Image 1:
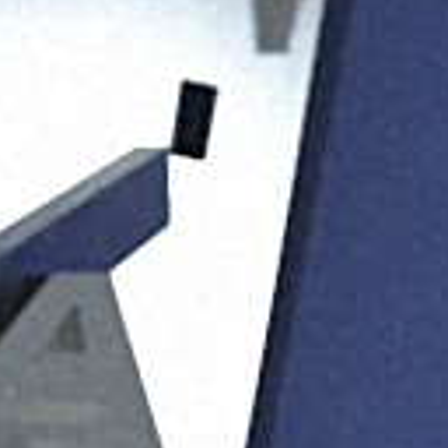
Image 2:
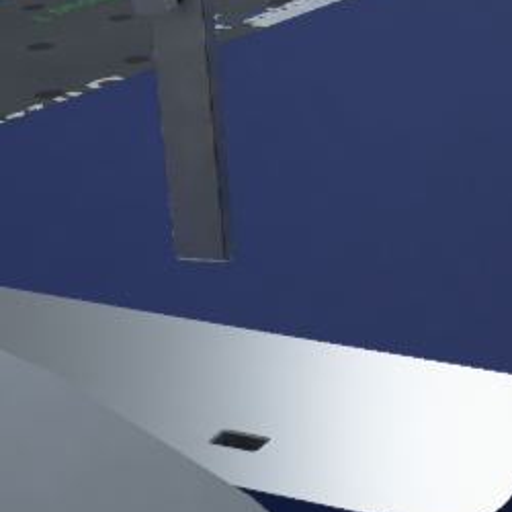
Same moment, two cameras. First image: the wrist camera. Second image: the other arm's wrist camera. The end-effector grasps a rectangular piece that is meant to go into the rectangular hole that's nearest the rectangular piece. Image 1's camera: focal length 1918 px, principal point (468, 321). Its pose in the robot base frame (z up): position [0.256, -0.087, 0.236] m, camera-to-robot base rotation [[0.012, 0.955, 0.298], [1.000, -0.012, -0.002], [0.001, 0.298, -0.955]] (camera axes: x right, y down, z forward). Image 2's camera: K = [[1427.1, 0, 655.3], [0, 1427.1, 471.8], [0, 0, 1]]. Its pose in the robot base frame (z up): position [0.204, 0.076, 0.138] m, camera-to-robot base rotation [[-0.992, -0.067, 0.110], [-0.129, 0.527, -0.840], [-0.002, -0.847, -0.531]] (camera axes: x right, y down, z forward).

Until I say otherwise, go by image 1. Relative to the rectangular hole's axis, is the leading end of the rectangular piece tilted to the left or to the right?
right

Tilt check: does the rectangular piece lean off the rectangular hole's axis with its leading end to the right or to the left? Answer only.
right

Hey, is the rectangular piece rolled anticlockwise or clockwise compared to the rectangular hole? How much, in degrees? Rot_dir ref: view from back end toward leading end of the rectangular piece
12° anticlockwise
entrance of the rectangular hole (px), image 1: (193, 120)
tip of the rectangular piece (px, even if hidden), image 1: (155, 184)
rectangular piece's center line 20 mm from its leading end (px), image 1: (84, 234)
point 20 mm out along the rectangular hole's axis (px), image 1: (168, 158)
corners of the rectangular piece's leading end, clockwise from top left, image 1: (139, 146), (167, 147), (171, 222), (142, 221)
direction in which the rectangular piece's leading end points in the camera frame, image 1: [0.17, -0.29, 0.94]
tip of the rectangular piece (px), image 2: (205, 259)
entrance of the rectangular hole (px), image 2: (239, 440)
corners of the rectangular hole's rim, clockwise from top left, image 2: (209, 441), (224, 429), (268, 438), (254, 451)
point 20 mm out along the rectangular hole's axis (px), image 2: (219, 333)
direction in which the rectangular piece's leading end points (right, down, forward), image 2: [-0.03, 0.92, 0.38]
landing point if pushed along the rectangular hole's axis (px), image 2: (239, 442)
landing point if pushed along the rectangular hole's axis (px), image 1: (199, 118)
